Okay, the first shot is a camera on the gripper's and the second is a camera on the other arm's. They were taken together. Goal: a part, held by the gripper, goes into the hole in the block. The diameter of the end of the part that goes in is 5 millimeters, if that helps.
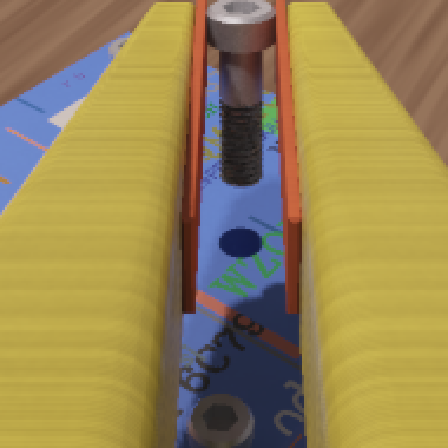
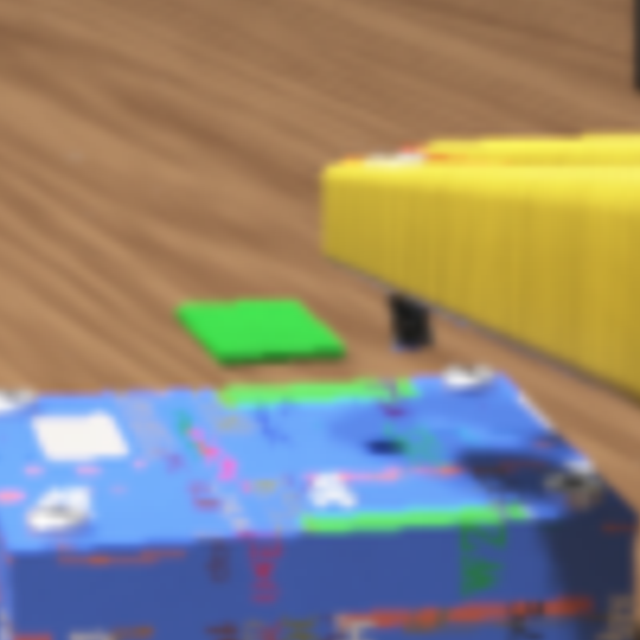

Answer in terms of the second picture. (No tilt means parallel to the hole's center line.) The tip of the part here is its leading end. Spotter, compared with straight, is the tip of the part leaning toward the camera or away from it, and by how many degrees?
Toward the camera, 6°
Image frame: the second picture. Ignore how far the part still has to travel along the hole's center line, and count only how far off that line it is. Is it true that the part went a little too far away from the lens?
No
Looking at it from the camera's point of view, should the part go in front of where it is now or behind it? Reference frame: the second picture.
behind
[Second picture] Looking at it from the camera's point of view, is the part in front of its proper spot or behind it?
front
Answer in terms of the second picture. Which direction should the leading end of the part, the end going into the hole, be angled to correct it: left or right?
left
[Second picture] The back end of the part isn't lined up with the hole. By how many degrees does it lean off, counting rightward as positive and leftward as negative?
-7°
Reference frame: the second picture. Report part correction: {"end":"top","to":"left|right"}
{"end":"top","to":"right"}
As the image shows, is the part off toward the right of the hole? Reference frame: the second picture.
Yes
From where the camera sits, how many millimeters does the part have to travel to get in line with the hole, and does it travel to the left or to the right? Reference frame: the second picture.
2.9 mm, to the left
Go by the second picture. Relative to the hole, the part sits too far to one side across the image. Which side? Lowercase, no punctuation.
right
